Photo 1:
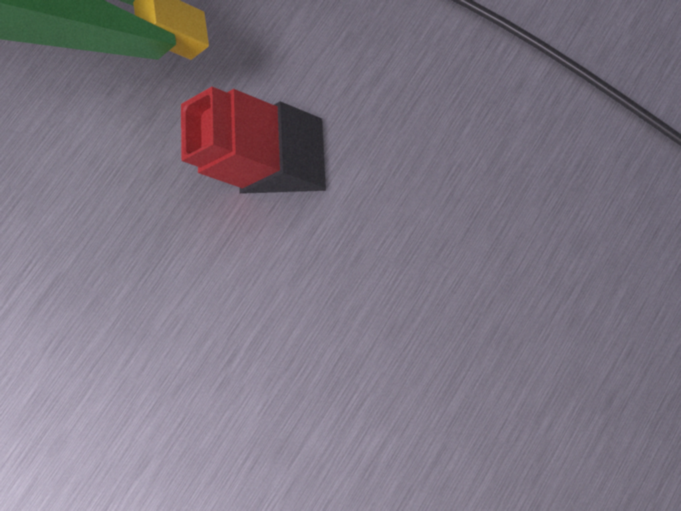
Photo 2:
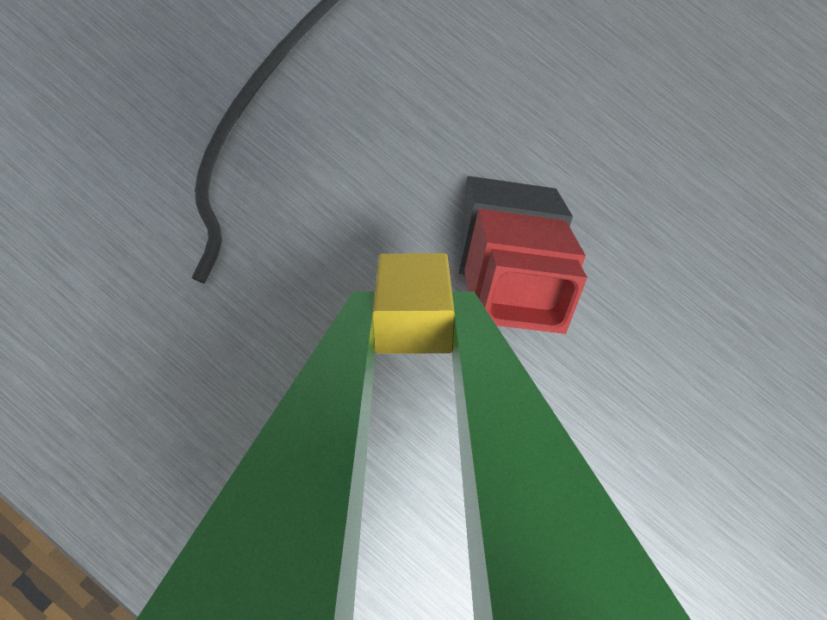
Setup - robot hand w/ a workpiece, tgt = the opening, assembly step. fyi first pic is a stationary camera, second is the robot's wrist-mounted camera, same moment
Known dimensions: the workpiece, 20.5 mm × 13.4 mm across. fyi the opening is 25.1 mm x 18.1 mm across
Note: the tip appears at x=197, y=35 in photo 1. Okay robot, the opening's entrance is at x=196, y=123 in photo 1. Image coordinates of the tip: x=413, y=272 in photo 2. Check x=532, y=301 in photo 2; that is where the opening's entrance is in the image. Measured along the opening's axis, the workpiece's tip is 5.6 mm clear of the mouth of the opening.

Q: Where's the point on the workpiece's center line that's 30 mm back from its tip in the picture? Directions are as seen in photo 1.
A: x=146, y=13
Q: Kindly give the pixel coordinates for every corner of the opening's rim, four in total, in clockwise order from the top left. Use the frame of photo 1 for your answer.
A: x=183, y=106, x=209, y=92, x=210, y=141, x=184, y=155
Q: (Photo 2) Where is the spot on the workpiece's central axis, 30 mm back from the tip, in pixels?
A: x=413, y=330
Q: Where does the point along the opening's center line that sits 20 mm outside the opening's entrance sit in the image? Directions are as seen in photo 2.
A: x=545, y=338
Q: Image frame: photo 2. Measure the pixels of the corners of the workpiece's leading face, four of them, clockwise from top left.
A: x=378, y=253, x=447, y=252, x=446, y=291, x=380, y=291
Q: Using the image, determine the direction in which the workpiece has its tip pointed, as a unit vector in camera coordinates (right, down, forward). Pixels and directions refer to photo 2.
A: [0.00, -0.55, 0.84]
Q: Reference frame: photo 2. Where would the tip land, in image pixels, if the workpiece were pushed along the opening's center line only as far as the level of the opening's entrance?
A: x=413, y=263
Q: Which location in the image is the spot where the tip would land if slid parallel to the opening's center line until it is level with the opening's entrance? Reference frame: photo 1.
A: x=206, y=39
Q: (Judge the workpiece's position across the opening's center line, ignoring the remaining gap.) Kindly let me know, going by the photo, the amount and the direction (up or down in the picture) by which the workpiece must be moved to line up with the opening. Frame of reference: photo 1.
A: Down, 37.7 mm
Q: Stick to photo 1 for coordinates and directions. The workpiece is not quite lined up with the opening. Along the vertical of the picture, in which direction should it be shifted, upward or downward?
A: Downward
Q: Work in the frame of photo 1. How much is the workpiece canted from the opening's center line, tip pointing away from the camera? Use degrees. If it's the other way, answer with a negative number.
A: +1
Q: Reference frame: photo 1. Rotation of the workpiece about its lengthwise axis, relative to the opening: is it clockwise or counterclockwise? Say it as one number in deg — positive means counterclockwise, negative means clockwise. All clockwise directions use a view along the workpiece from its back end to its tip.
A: +8
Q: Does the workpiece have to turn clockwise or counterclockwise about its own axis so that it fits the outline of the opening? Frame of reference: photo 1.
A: Clockwise
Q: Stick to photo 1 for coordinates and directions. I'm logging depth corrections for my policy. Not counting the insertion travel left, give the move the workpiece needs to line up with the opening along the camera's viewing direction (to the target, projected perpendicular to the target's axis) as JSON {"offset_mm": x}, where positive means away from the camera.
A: {"offset_mm": -17.1}
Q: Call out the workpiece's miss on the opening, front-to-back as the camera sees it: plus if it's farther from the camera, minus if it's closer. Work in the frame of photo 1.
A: +17.1 mm
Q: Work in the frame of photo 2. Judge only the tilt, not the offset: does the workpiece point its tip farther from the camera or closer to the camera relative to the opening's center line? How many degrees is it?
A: Farther, 1°
